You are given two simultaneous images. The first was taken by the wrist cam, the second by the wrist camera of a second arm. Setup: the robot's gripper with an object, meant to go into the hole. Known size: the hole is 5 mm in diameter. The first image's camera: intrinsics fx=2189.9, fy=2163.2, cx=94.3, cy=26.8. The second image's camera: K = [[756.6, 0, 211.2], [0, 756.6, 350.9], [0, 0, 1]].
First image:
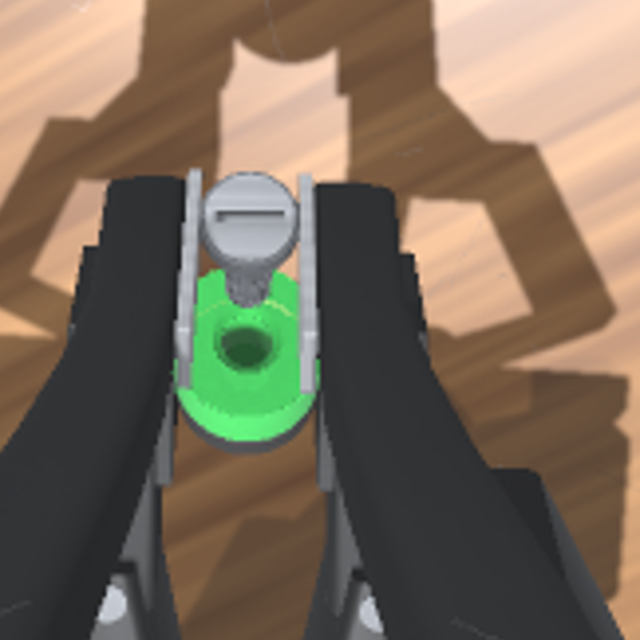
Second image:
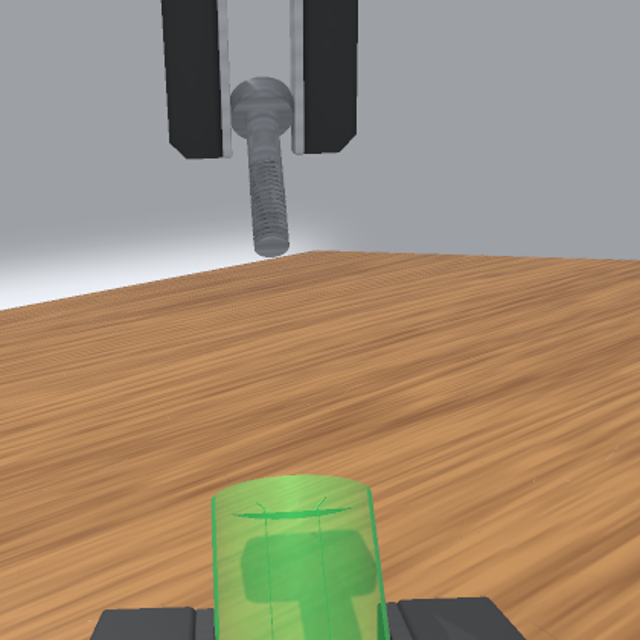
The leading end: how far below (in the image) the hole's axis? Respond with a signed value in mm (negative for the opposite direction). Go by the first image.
1.4

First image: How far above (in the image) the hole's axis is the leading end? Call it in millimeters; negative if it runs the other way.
-1.4
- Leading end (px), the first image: (247, 286)
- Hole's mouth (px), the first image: (247, 339)
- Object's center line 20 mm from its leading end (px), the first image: (249, 224)
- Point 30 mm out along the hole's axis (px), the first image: (249, 262)
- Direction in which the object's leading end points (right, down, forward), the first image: [0.06, 0.35, 0.93]
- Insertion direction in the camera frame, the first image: [0.06, 0.35, 0.93]
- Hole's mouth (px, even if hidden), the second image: (290, 499)
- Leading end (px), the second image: (271, 248)
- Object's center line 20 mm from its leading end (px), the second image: (261, 110)
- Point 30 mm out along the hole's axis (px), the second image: (270, 236)
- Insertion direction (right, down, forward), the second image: [0.03, 0.89, -0.45]
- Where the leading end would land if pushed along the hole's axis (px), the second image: (290, 494)
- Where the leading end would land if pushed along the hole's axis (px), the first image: (246, 353)
